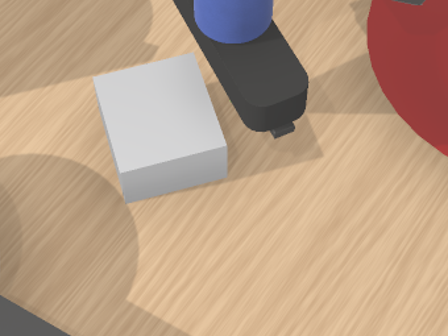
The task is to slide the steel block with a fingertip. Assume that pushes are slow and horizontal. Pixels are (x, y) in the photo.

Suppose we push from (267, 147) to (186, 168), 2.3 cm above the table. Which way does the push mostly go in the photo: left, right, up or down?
left

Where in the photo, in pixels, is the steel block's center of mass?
(159, 127)

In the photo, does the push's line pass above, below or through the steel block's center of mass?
Below it

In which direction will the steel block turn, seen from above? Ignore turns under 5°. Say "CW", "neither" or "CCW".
CW
